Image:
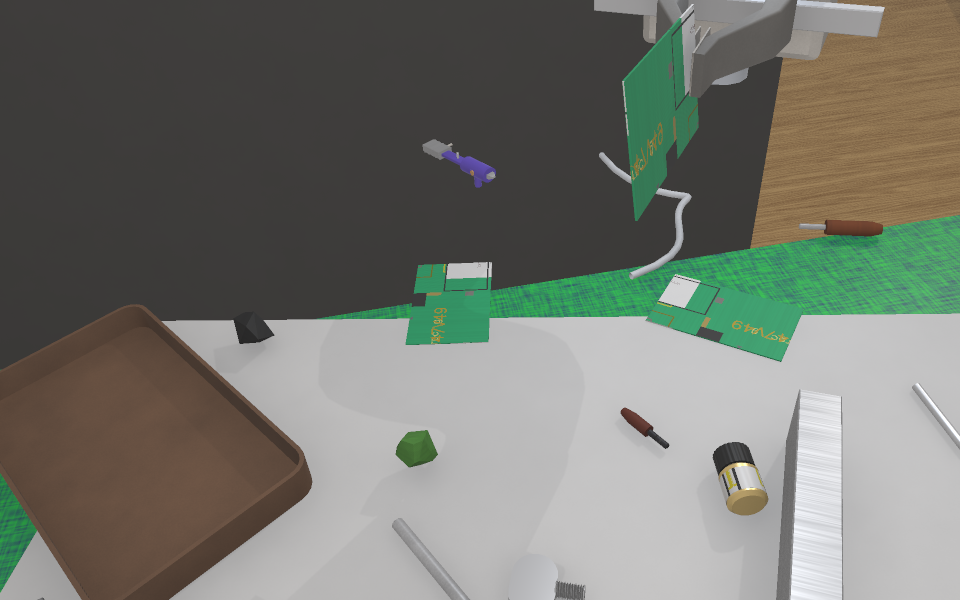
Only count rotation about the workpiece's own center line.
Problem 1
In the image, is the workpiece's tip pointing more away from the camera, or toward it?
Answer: Toward

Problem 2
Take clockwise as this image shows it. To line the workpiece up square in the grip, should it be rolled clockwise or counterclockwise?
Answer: Clockwise

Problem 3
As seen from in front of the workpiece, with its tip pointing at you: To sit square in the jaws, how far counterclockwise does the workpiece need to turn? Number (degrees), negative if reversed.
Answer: -8.3
